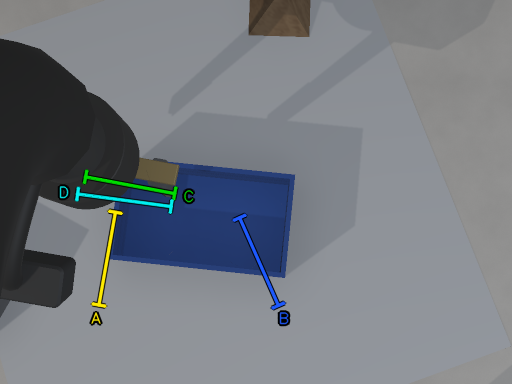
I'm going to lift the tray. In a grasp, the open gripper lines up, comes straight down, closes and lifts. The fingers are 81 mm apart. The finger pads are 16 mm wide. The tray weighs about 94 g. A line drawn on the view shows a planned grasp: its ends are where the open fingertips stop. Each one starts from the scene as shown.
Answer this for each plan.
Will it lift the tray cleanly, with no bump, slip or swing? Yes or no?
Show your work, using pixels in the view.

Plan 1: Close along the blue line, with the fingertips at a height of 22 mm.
Open fingertips: (239, 217) and (278, 305)
Way in: clear.
The fingers overlap it by 18 mm from their tips.
Width at the pads: 11 mm
Once gripped, the pads press on it head-on.
Weight: about 94 g
Center of mass: (204, 219), 70 mm horizontally from the middle of where it's gripped
The pads can hold that.
Answer: Yes

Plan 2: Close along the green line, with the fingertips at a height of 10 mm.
Open fingertips: (85, 176) and (174, 193)
Way in: clear.
The fingers overlap it by 30 mm from their tips.
Width at the pads: 4 mm
Once gripped, the pads press on it head-on.
Weight: about 94 g
Center of mass: (204, 219), 75 mm horizontally from the middle of where it's gripped
The pads can hold that.
Answer: Yes

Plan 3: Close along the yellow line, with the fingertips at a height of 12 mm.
Open fingertips: (98, 305) and (115, 212)
Way in: a finger hits the tray at (116, 210).
Answer: No
